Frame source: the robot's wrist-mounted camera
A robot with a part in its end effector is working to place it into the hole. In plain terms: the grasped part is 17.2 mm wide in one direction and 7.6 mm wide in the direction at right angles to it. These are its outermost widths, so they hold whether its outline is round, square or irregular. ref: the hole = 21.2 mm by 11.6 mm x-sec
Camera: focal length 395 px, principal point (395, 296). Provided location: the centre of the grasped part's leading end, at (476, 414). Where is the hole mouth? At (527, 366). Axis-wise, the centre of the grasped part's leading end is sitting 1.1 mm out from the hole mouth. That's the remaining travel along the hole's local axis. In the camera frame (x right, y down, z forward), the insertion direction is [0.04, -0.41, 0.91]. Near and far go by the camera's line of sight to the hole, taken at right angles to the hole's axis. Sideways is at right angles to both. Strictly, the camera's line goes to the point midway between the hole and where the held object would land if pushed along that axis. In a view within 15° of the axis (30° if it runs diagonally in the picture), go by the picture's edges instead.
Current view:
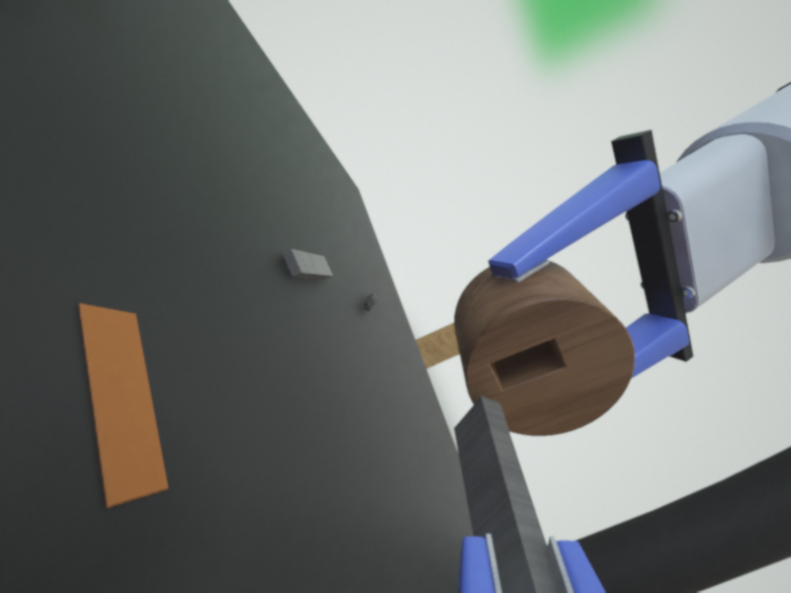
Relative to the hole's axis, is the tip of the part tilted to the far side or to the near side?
Near side

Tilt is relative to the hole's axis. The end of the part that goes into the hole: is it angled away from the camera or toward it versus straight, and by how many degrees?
Toward the camera, 7°

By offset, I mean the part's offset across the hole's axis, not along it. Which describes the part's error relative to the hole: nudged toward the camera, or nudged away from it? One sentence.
It's nudged away from the camera.

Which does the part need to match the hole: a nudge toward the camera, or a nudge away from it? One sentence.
It needs a nudge toward the camera.

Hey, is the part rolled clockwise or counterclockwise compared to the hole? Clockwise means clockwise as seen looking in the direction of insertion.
Counterclockwise

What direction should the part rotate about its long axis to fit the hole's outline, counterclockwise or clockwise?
Clockwise

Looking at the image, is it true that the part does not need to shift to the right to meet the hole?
No
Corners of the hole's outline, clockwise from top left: (490, 364), (553, 339), (565, 367), (503, 390)
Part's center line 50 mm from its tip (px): (517, 579)
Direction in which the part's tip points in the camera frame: [-0.02, -0.51, 0.86]
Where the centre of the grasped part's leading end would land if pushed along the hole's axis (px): (475, 412)
